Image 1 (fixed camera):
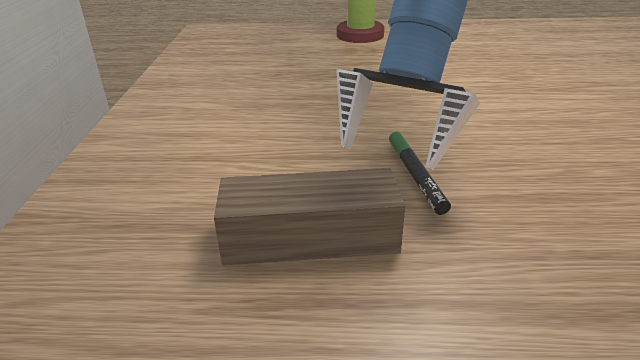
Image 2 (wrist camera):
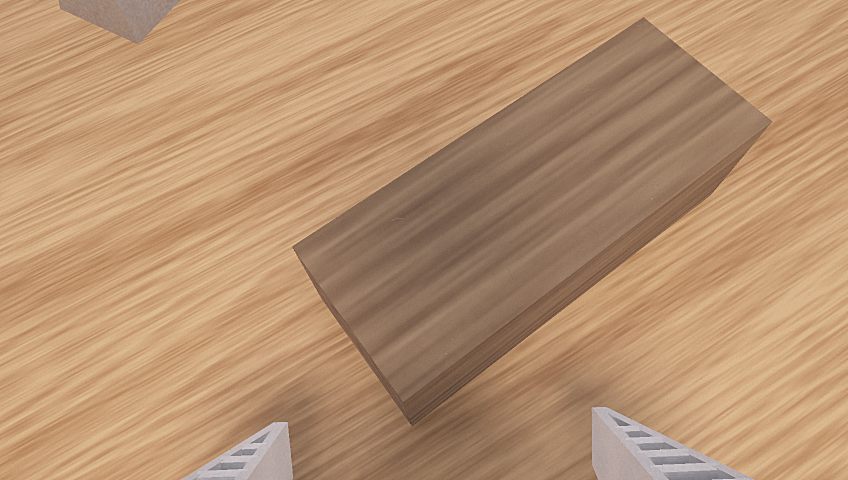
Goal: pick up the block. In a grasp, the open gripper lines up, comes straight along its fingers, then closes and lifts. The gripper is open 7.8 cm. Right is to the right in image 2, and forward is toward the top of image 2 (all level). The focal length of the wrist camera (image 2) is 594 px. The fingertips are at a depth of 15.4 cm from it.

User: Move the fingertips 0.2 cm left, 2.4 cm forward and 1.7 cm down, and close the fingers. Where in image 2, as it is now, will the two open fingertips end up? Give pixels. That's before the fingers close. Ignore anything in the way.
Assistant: (306, 371) and (563, 358)

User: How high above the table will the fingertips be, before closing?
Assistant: 3.4 cm

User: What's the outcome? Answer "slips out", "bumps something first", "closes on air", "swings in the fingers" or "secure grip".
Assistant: slips out

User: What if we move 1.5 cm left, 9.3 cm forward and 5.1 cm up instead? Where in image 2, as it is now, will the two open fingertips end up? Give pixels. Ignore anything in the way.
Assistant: (215, 34) and (530, 17)

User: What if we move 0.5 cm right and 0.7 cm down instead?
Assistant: (313, 452) and (602, 439)
